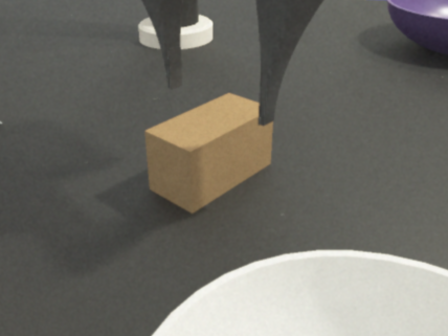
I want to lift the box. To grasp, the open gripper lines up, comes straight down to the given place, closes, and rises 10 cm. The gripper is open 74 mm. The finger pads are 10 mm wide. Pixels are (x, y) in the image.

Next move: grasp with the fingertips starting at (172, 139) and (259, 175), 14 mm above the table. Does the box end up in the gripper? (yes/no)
yes
